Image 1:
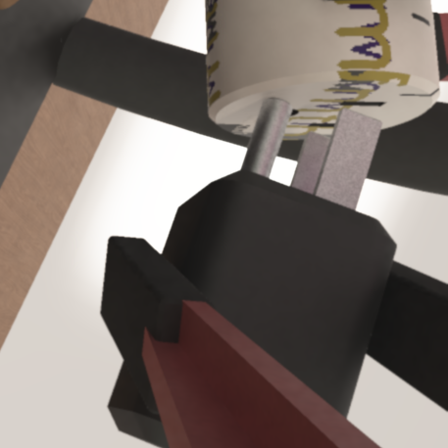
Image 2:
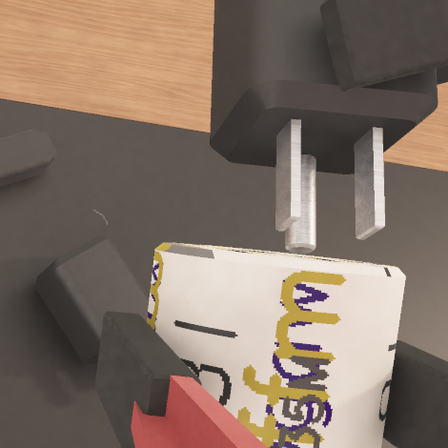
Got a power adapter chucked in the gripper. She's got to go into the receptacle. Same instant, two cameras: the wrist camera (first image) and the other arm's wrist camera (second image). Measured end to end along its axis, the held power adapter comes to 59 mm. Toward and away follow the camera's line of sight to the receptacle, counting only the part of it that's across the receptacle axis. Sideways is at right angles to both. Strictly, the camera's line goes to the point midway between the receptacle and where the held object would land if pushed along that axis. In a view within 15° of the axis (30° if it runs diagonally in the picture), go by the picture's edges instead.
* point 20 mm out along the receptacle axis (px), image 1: [322, 227]
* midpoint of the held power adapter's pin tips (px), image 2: [315, 239]
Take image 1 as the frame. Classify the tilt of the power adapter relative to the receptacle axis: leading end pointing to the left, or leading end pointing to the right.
right
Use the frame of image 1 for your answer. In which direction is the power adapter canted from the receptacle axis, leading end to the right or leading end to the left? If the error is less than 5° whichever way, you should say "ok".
right
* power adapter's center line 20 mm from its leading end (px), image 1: [276, 226]
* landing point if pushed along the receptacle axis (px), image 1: [311, 99]
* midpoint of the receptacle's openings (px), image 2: [270, 253]
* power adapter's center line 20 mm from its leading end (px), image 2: [314, 127]
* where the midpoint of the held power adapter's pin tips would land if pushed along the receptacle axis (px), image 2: [312, 257]
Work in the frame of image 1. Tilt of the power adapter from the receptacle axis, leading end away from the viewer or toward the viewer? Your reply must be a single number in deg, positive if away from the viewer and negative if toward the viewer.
9
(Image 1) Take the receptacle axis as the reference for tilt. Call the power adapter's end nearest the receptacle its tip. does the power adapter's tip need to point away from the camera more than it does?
no
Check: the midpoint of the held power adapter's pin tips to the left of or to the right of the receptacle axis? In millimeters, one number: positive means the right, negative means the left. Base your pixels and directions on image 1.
0
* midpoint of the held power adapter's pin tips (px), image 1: [312, 115]
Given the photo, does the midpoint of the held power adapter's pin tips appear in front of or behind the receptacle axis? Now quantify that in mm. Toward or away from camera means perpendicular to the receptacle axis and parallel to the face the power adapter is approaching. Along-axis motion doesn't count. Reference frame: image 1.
9 mm in front
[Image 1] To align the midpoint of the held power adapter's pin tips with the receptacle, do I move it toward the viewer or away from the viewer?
away
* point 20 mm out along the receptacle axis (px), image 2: [287, 125]
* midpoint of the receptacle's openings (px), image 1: [315, 114]
